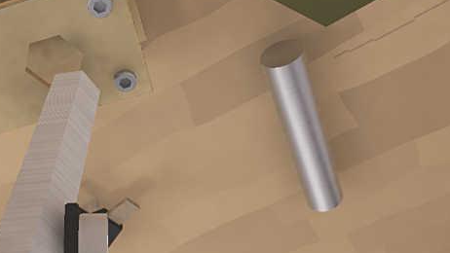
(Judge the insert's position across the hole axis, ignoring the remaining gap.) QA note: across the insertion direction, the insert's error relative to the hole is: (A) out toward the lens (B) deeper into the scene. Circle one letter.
B
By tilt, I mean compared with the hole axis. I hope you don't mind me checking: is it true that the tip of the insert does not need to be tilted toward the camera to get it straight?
No
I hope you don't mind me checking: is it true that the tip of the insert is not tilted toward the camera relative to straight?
Yes
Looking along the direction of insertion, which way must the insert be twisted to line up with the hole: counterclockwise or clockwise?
counterclockwise
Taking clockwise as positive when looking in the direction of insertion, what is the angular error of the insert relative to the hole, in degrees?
7°
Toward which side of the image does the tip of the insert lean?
Right
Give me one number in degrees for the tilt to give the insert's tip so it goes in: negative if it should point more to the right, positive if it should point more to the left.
+7°
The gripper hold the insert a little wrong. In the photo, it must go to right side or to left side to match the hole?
Left side
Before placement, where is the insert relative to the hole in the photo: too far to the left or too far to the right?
It's too far to the right.
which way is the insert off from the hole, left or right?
right
